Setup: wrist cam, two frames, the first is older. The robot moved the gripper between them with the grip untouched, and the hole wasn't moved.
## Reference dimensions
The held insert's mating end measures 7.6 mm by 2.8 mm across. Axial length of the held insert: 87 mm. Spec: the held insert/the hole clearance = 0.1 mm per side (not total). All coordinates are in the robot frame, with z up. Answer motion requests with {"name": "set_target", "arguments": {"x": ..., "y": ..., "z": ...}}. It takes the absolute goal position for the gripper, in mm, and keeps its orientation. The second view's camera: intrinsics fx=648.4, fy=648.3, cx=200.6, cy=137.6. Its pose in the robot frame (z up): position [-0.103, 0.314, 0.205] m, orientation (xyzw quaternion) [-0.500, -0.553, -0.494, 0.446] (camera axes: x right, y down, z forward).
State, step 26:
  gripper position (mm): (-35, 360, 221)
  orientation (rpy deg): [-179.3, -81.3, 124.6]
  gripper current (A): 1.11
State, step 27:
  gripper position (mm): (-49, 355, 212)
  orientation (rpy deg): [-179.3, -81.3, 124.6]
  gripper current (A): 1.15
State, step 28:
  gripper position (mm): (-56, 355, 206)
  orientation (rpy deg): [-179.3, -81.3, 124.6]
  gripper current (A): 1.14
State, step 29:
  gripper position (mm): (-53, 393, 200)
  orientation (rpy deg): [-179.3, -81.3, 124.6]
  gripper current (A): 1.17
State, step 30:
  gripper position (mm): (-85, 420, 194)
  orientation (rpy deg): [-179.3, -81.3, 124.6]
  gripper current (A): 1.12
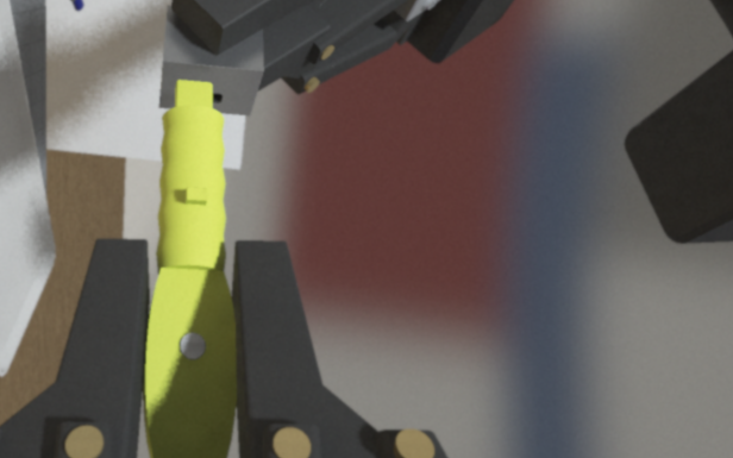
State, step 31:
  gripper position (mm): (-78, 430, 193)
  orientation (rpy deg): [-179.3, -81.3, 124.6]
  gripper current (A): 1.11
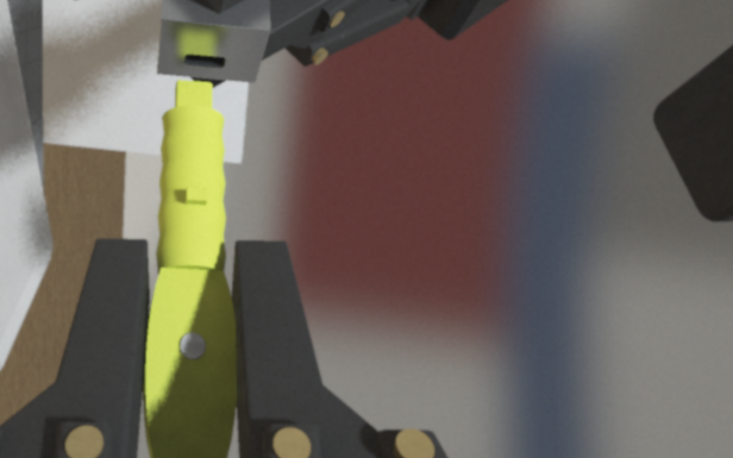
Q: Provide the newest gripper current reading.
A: 1.11 A
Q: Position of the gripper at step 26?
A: (-35, 360, 221)
